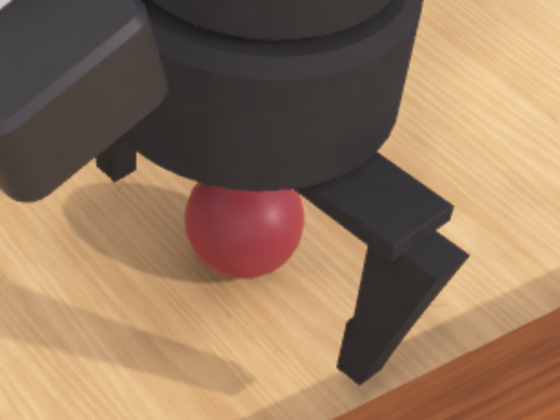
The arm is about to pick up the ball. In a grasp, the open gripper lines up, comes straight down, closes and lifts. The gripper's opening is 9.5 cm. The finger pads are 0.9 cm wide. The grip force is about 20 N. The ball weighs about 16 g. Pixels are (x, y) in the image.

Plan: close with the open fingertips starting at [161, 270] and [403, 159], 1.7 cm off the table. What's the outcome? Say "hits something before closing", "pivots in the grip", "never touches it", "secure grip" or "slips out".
secure grip
